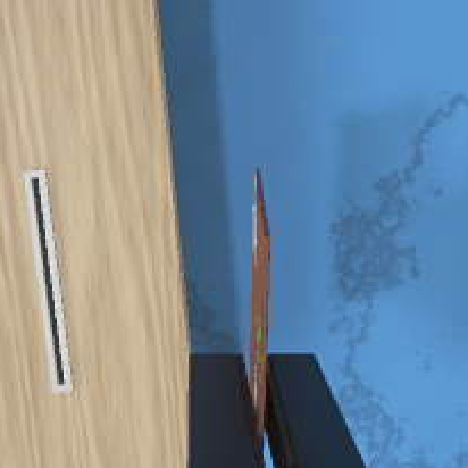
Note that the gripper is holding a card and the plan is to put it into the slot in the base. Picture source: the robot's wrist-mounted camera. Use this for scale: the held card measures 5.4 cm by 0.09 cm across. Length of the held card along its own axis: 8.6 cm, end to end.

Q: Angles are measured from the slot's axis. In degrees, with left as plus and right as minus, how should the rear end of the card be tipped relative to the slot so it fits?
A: -5°
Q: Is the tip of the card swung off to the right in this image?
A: Yes.
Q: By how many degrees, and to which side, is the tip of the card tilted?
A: 5° to the right
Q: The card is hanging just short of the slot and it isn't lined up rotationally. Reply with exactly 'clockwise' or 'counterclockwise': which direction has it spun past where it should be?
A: clockwise
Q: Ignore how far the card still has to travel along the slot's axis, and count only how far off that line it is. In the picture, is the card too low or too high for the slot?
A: It's too high in the picture.
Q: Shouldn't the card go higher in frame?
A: No
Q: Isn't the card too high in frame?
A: Yes
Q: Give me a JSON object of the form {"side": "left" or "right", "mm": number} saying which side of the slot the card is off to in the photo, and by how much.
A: {"side": "right", "mm": 48}
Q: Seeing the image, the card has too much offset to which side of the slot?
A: The right
